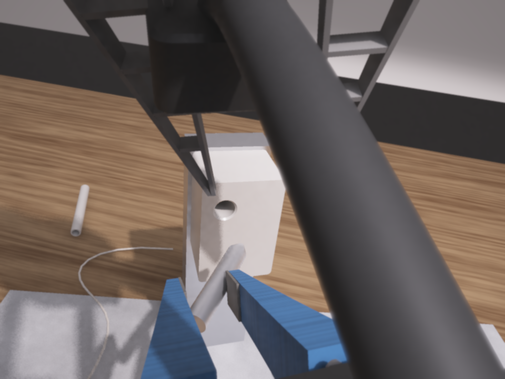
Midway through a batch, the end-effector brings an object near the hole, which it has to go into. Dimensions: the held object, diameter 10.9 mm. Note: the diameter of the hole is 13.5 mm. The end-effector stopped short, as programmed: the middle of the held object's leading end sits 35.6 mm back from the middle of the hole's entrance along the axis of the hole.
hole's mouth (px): (225, 210)
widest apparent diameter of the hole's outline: 21 px
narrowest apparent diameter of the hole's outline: 17 px
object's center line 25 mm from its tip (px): (224, 274)
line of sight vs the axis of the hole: 37°
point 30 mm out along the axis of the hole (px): (236, 240)
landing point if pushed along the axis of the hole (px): (227, 209)
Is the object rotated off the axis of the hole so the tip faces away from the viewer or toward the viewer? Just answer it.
away
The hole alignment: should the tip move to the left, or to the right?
left
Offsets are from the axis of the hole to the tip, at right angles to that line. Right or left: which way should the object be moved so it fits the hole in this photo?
left
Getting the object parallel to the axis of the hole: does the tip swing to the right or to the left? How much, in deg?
left, 32°
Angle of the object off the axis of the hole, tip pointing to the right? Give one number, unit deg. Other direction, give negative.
32
